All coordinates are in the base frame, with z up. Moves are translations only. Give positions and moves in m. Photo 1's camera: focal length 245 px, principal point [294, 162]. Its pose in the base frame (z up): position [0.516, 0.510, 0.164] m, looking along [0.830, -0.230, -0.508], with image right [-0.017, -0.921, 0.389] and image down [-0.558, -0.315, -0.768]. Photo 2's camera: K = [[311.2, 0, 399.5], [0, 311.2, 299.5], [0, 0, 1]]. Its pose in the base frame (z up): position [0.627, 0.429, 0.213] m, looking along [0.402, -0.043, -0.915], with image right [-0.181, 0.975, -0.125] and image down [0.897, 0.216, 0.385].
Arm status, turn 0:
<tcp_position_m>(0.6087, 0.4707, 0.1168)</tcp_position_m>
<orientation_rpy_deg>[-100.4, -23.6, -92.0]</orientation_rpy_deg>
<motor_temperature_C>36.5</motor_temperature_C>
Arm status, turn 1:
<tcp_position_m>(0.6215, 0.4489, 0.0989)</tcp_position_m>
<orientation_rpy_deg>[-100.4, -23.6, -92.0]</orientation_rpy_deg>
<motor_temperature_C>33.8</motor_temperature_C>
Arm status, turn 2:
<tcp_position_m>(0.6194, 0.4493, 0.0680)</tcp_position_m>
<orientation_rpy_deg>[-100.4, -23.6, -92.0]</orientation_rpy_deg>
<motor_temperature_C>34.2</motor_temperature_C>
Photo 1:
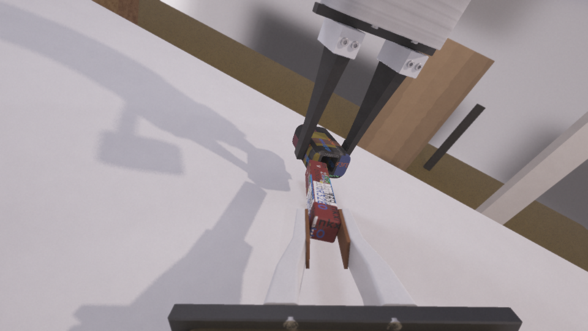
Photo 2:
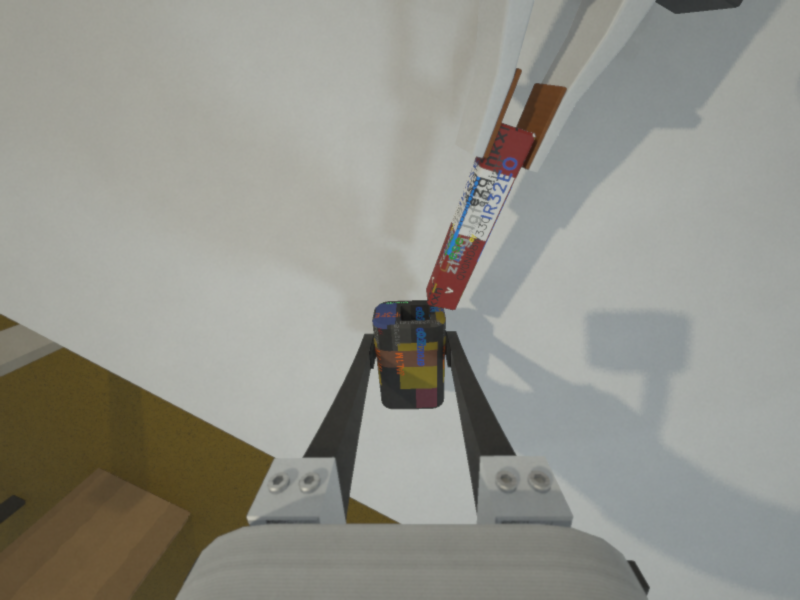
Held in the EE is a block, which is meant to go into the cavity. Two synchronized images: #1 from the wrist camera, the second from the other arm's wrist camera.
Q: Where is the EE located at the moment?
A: (0.6194, 0.4493, 0.0680)
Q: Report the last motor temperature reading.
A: 34.2 C
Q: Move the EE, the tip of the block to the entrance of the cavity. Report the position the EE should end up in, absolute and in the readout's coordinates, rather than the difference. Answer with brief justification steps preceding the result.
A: Now at (0.6194, 0.4493, 0.0680)
Move by (0.0086, -0.0114, 0.0034)
x: 0.6194 + 0.0086 = 0.6280
y: 0.4493 - 0.0114 = 0.4379
z: 0.0680 + 0.0034 = 0.0714
Answer: (0.6280, 0.4379, 0.0714)
